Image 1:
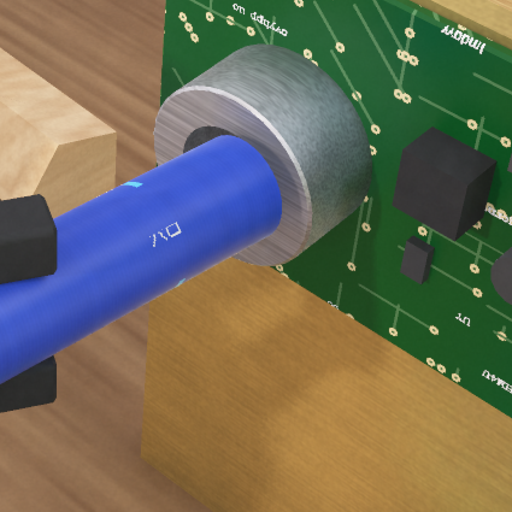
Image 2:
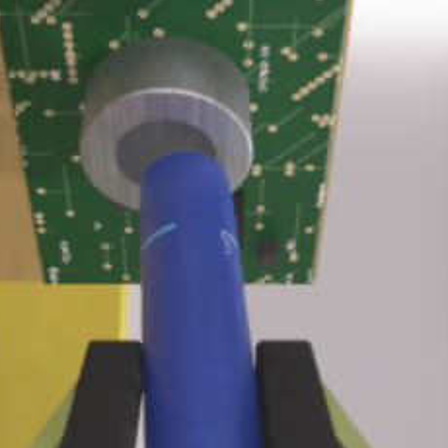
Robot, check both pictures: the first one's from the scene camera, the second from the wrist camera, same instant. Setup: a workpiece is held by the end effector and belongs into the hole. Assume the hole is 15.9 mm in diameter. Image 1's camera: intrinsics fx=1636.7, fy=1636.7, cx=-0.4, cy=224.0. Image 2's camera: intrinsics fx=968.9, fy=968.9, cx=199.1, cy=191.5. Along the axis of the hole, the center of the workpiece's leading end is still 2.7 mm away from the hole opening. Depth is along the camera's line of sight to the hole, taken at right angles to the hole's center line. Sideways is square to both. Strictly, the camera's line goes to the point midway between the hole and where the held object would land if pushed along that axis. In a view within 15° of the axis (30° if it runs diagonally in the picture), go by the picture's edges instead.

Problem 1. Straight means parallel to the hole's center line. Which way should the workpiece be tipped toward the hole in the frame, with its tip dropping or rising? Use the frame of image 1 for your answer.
rising
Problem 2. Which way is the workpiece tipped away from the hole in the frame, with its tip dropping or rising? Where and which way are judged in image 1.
dropping
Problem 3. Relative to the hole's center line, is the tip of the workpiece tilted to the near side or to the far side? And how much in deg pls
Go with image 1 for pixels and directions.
0 degrees
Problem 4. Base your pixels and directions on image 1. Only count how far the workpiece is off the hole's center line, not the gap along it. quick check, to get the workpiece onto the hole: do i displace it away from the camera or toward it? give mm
away from the camera, 4.8 mm
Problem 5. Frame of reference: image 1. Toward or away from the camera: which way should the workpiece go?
Away from the camera
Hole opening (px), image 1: [228, 179]
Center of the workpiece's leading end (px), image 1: [241, 187]
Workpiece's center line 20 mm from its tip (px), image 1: [125, 247]
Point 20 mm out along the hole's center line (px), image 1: [126, 253]
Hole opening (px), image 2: [165, 156]
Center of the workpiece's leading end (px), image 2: [184, 188]
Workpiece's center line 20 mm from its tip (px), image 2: [191, 277]
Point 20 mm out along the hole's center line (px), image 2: [162, 253]
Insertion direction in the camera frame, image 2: [0.00, -0.72, 0.70]
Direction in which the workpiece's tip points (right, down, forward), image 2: [-0.06, -0.64, 0.77]
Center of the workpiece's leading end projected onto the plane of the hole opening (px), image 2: [184, 175]
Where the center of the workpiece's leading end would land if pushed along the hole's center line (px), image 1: [254, 177]
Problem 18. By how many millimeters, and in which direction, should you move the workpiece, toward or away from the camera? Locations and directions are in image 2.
4.1 mm toward the camera
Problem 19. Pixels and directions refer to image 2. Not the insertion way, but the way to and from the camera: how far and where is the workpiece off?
4.1 mm too far from the camera
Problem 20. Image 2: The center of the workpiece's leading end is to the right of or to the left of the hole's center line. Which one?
Right
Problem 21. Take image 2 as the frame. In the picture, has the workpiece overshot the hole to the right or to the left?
It has overshot to the right.
